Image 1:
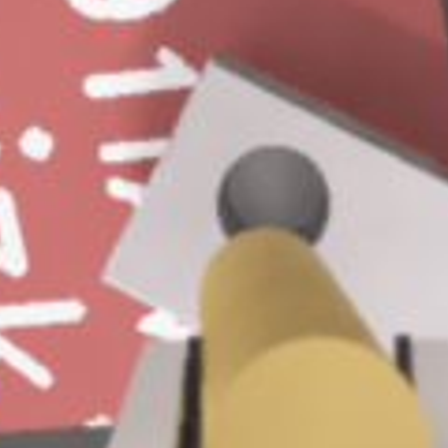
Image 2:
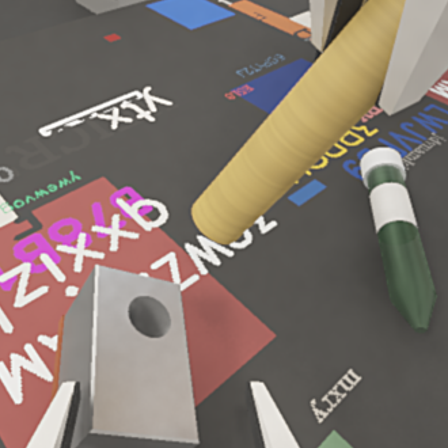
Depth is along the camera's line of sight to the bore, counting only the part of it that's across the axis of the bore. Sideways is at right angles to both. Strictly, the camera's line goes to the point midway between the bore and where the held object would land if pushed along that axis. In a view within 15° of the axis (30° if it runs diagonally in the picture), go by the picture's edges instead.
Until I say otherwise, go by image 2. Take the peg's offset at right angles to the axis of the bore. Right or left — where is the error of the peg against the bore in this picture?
Left
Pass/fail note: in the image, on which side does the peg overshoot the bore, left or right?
Left
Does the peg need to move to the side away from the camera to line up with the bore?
Yes
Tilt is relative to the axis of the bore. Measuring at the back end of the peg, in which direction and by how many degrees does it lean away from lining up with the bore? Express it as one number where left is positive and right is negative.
-4°
